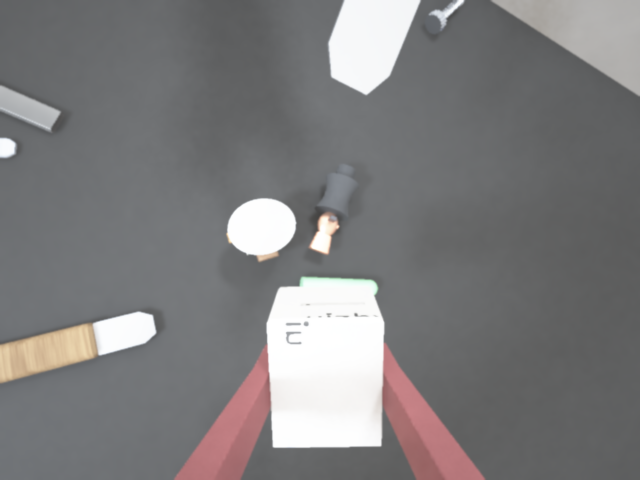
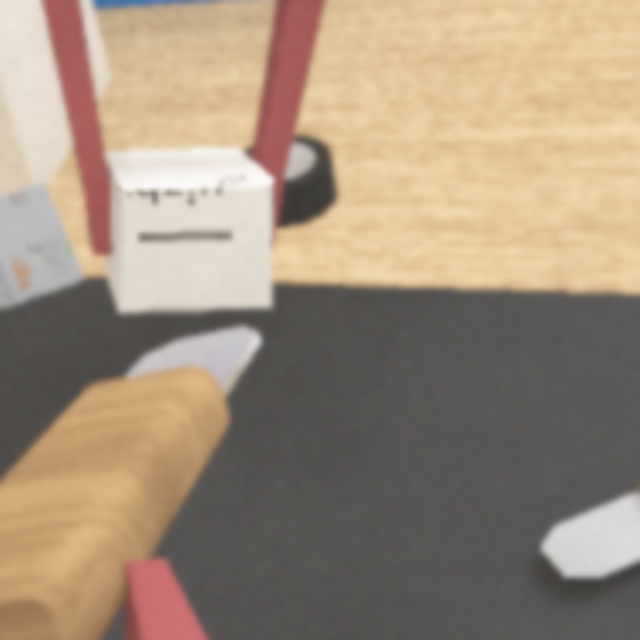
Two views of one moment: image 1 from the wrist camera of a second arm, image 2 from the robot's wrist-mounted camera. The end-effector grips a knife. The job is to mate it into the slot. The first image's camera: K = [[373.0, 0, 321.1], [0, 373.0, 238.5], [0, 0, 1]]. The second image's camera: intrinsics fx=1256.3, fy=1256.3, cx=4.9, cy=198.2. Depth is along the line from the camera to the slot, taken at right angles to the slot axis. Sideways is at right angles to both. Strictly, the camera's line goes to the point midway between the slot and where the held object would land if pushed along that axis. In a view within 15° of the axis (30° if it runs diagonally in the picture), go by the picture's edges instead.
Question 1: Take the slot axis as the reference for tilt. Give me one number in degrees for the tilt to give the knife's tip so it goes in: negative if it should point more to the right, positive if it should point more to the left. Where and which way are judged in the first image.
-22.8°
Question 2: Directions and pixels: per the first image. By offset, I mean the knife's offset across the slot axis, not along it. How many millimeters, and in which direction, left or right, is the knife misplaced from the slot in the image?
5.9 mm, right
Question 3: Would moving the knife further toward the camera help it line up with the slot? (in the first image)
Yes
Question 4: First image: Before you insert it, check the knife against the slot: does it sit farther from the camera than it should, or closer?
Farther
